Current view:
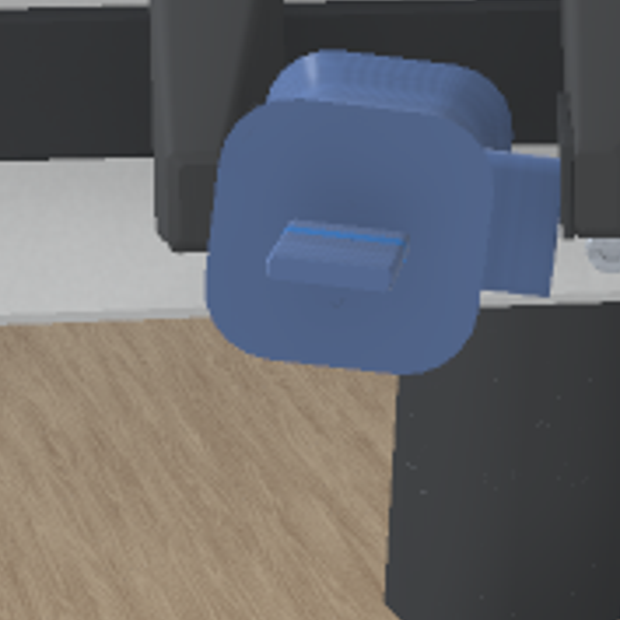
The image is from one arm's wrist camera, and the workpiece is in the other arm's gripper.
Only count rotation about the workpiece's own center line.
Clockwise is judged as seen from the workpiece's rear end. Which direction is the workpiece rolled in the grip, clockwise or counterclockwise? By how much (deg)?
Counterclockwise, 8 degrees
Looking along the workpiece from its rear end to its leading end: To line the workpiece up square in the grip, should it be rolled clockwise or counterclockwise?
Clockwise
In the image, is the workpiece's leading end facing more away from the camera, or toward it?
Toward
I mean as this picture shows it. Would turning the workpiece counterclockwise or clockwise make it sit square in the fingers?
Counterclockwise
